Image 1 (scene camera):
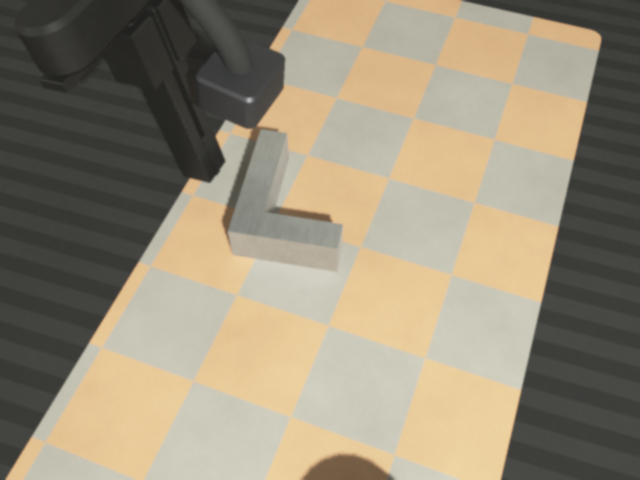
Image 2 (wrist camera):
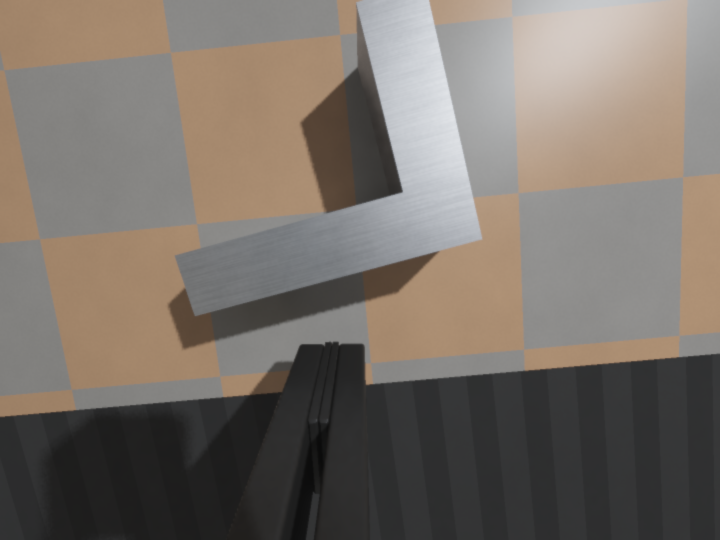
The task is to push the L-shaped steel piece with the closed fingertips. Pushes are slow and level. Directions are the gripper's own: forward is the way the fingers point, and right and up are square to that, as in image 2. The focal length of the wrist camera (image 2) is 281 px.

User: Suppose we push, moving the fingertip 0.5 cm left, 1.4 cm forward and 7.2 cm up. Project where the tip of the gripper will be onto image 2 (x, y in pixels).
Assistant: (311, 144)

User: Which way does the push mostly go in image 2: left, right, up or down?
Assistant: up

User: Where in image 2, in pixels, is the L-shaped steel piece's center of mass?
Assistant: (358, 198)

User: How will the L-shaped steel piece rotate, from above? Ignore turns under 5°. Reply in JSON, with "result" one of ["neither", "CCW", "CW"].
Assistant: {"result": "CW"}
